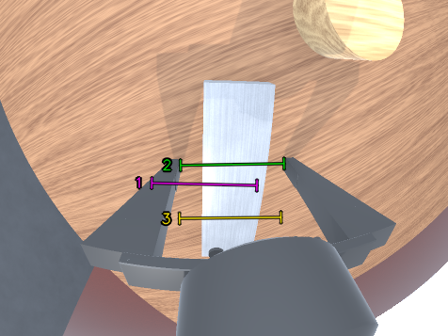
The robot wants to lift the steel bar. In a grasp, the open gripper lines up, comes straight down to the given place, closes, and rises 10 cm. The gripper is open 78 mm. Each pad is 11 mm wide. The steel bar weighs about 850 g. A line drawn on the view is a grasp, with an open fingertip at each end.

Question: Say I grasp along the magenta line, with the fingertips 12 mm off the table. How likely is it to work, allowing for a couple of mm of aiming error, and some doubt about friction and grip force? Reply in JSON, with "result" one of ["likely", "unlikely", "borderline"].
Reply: {"result": "unlikely"}
